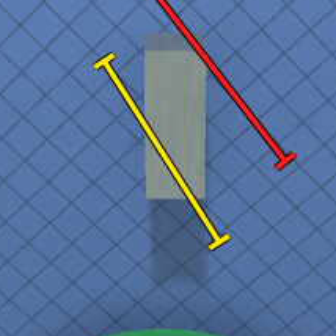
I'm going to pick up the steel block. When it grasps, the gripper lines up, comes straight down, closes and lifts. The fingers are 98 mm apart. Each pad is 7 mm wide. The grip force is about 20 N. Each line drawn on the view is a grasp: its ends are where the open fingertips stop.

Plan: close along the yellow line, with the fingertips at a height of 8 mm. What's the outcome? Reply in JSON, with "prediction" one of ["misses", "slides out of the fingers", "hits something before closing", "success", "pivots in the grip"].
{"prediction": "slides out of the fingers"}
